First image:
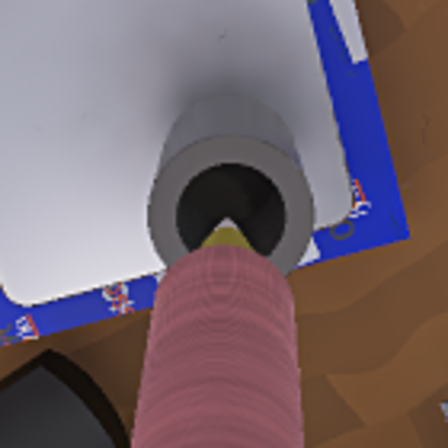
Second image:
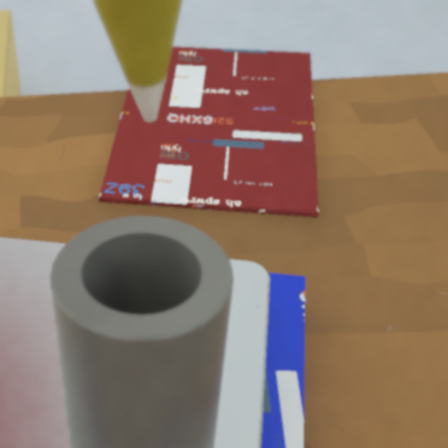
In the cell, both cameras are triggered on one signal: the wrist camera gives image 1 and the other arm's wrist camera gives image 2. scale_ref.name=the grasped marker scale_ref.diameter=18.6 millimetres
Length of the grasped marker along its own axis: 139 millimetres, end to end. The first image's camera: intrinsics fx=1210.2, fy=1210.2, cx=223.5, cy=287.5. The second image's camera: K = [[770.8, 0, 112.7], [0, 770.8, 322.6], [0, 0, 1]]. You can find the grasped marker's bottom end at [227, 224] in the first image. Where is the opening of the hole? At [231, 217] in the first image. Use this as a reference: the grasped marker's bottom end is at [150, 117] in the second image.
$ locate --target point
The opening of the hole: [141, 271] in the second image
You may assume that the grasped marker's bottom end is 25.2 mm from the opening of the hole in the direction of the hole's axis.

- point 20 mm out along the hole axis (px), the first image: [231, 245]
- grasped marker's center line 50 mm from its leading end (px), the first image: [220, 389]
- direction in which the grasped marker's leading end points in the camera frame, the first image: [0.02, -0.43, 0.90]
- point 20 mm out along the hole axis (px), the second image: [141, 167]
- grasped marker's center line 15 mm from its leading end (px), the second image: [141, 22]
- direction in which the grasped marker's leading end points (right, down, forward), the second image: [0.11, 0.58, 0.81]
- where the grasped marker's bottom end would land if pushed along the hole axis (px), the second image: [149, 252]
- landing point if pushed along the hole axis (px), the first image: [227, 191]
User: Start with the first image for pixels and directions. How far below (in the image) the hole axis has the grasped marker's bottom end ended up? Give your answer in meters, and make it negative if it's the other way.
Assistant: -0.005
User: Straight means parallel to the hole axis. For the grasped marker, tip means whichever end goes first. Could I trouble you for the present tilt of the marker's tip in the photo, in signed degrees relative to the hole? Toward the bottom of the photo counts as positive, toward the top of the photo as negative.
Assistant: -9°
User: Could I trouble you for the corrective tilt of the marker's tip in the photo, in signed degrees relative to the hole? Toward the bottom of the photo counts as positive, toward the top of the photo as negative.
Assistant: +9°
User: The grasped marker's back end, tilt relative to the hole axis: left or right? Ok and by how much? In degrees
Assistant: left, 1 degree
